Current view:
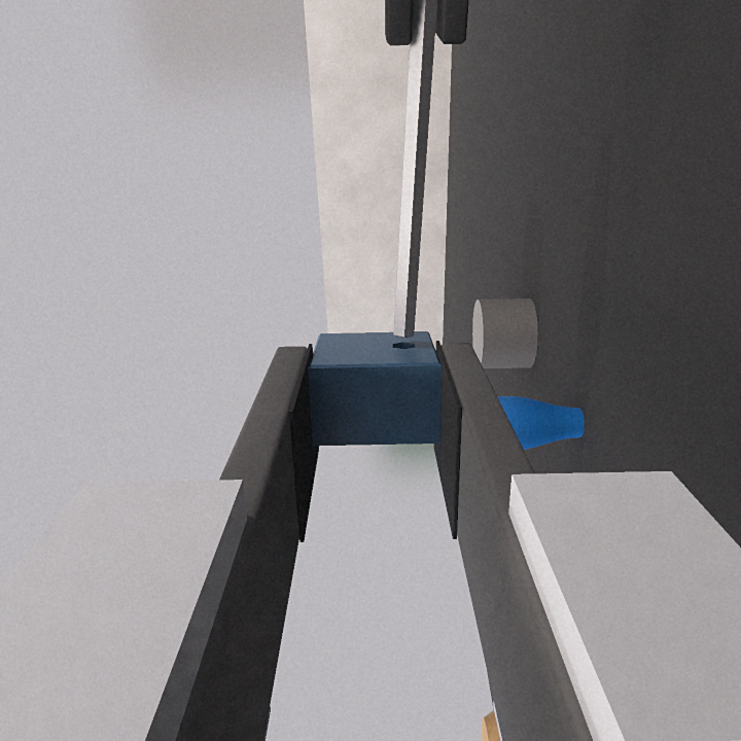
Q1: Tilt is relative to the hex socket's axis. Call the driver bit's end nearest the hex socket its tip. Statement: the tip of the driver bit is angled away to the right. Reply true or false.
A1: false

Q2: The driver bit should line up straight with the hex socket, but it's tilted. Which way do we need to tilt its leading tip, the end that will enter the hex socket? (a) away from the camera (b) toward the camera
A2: b

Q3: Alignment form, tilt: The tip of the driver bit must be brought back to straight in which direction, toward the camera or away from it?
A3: The tip must be brought back 3° toward the camera.
